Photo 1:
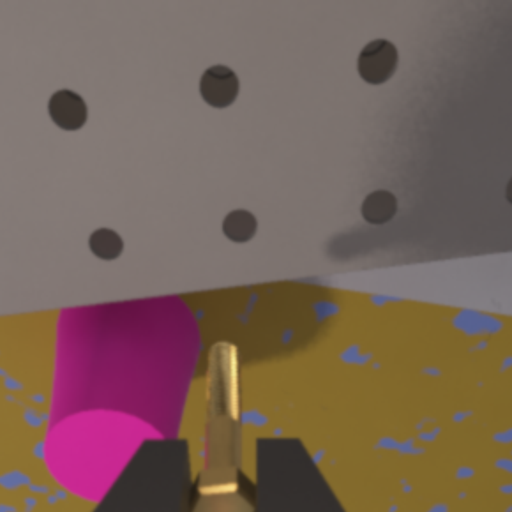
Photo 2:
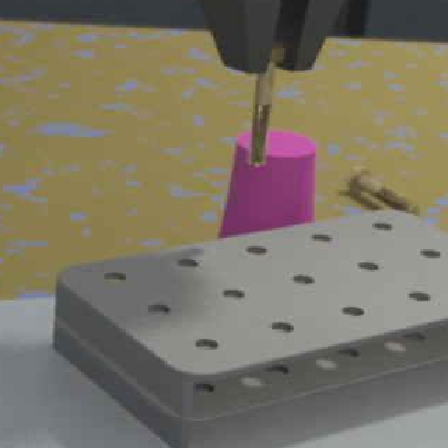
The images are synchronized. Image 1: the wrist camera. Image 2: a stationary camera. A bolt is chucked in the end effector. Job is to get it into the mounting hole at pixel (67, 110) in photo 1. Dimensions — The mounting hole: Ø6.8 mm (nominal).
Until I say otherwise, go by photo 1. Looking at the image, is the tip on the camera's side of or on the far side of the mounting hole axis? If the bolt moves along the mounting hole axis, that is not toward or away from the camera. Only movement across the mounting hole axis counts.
Far side

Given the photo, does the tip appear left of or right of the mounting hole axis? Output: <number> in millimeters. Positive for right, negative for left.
34.0

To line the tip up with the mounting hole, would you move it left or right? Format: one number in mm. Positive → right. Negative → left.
-34.0

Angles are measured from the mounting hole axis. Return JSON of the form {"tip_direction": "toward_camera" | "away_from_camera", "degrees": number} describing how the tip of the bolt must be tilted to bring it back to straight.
{"tip_direction": "toward_camera", "degrees": 3}

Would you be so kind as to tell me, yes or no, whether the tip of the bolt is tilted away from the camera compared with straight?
Yes
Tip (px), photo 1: (224, 354)
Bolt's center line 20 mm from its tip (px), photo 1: (223, 423)
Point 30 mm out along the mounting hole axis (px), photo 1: (37, 189)
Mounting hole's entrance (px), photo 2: (368, 266)
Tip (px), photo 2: (255, 162)
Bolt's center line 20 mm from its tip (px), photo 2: (262, 105)
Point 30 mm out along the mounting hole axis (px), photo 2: (380, 179)
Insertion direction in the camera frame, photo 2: [-0.10, 0.93, 0.34]
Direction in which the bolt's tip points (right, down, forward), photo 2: [-0.12, 0.92, 0.38]
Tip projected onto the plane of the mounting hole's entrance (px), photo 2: (248, 236)
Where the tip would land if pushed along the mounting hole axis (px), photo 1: (226, 278)
